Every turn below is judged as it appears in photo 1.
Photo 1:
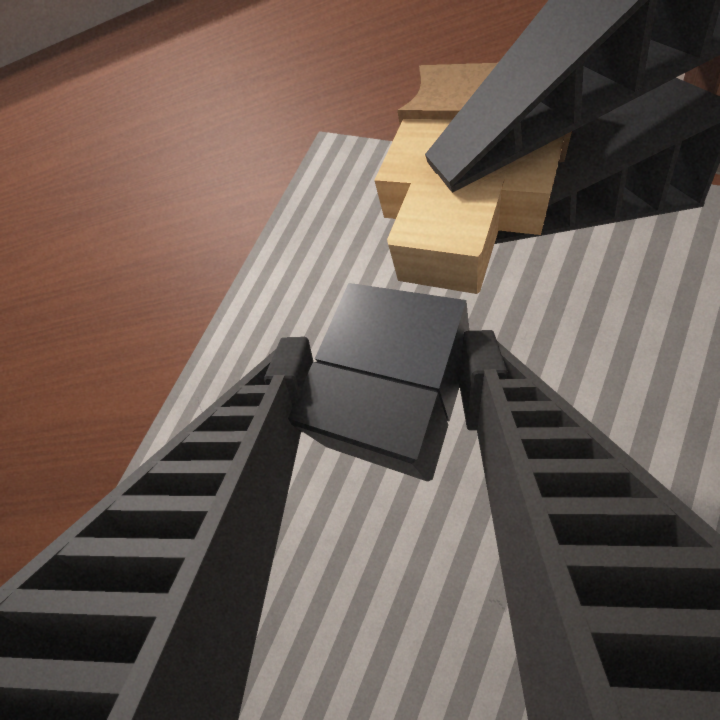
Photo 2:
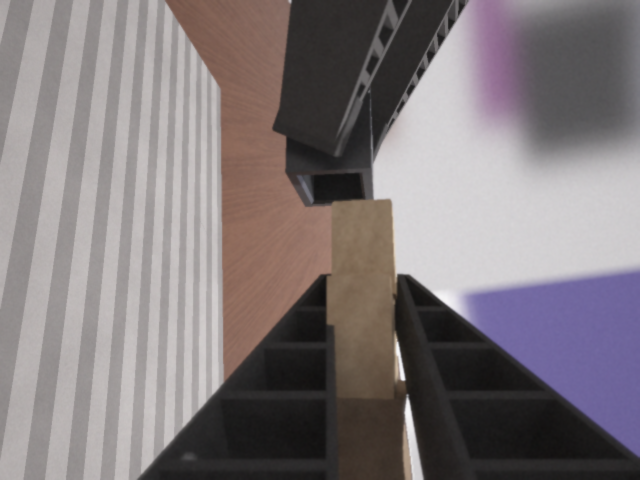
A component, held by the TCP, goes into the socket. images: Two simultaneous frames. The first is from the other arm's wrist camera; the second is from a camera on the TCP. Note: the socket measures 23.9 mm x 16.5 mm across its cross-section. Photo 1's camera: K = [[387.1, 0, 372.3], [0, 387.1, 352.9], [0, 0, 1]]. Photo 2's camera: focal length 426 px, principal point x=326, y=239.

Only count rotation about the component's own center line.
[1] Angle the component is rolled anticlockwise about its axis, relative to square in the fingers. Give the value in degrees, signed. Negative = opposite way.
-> -10
